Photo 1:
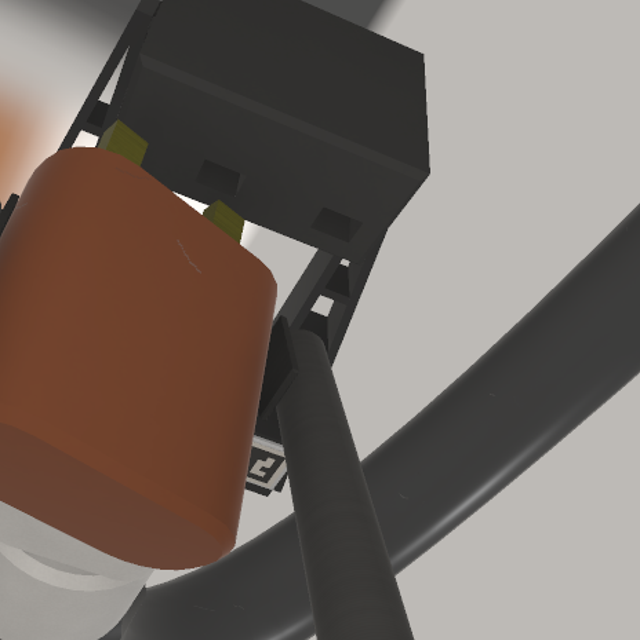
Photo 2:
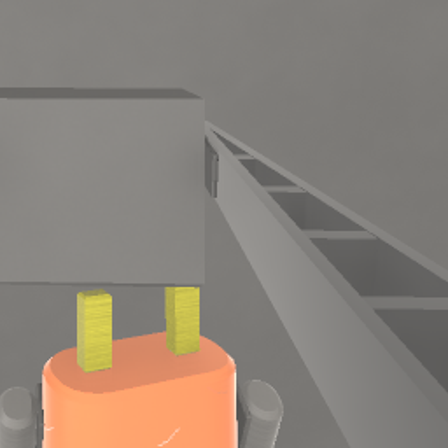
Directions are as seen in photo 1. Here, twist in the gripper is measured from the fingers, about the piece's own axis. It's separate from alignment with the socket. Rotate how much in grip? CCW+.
+16°
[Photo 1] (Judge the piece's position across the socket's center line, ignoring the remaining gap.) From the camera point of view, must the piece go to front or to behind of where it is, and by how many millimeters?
To behind, 3 mm
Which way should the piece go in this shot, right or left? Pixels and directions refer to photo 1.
It should go right.
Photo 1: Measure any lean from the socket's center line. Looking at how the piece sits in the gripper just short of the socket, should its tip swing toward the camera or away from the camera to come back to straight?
Its tip should swing 4° away from the camera.
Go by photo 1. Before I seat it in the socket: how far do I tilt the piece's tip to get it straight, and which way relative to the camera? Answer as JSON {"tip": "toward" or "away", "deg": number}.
{"tip": "away", "deg": 4}
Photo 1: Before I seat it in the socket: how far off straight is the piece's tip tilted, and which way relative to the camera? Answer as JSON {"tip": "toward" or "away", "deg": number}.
{"tip": "toward", "deg": 4}
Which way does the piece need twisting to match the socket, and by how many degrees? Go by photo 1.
Counterclockwise, 22°
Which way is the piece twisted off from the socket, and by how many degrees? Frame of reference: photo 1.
Clockwise, 22°
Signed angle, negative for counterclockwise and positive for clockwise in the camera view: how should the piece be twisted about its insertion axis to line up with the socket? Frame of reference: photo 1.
-22°
